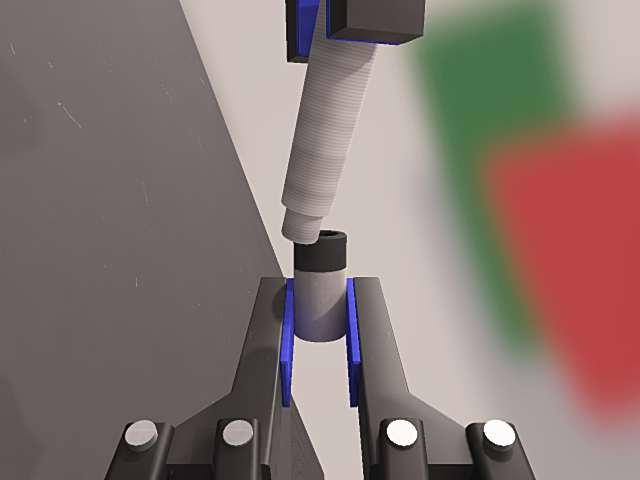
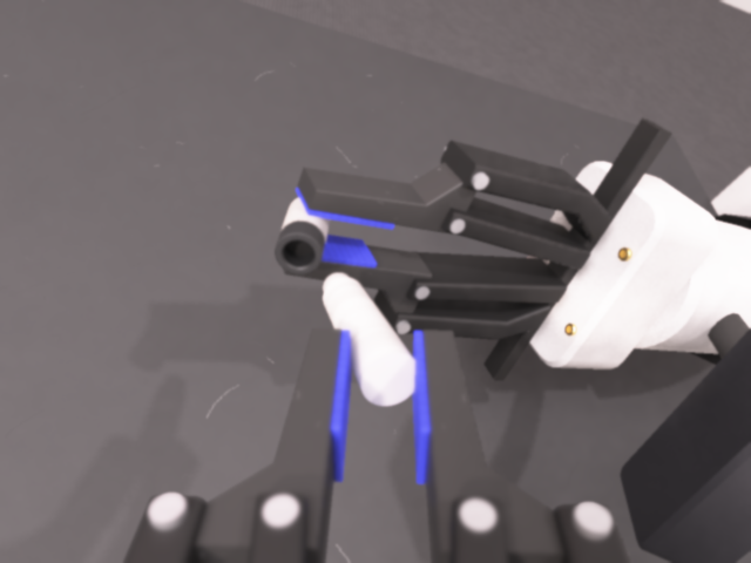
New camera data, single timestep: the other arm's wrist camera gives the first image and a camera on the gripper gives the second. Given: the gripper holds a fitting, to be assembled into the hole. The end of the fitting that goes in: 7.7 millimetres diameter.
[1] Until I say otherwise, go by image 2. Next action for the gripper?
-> Swing the fitting's rear end 16° left and 12° farther from the camera, pivoting on its tip. Move the fitting 11.4 mm left and 6.1 mm closer to the camera. Then slide it straight in.
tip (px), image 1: (299, 236)
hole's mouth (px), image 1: (320, 233)
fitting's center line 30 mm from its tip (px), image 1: (334, 87)
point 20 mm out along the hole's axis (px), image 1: (320, 144)
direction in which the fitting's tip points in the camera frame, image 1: [-0.23, 0.89, 0.39]
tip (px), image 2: (337, 286)
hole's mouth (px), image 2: (298, 254)
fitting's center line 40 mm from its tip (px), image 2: (382, 365)
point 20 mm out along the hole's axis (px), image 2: (286, 297)
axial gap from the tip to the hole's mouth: 1.3 mm
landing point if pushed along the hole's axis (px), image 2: (337, 283)
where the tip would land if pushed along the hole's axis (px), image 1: (299, 242)
